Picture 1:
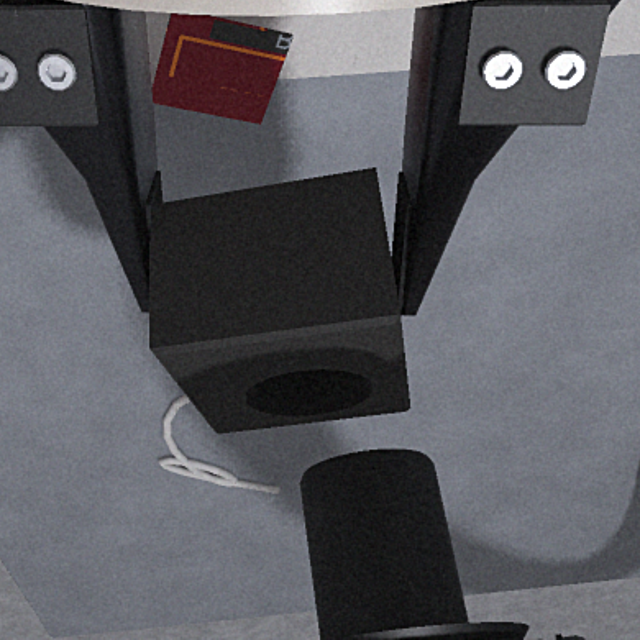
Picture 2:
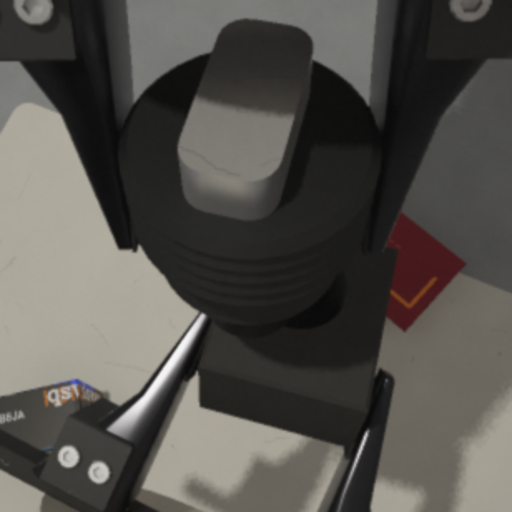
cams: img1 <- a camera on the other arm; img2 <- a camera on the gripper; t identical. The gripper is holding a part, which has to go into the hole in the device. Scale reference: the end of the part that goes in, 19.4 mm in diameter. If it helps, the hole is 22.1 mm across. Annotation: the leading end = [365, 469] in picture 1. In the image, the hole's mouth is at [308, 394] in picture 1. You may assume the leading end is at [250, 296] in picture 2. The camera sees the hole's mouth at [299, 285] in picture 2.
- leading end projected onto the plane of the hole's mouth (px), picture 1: [350, 355]
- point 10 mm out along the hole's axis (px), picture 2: [303, 264]
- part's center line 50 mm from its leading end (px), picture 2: [248, 150]
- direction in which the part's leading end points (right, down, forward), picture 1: [-0.09, -0.85, 0.52]
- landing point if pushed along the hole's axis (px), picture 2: [246, 332]
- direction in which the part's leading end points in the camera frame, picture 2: [0.06, 0.53, 0.85]
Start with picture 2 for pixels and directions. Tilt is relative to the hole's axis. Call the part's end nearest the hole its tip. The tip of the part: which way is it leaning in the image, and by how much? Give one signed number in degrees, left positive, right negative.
-3°
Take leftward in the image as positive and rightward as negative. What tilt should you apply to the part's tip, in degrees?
3°
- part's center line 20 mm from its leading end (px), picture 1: [391, 619]
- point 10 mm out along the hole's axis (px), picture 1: [314, 451]
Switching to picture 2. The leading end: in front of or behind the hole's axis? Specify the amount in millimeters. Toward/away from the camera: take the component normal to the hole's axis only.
in front, 13.6 mm
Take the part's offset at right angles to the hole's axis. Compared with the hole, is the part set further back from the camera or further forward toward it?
Further forward
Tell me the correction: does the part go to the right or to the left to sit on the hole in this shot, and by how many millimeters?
To the right, 10.1 millimeters
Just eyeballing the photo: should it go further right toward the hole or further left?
It should go further right.
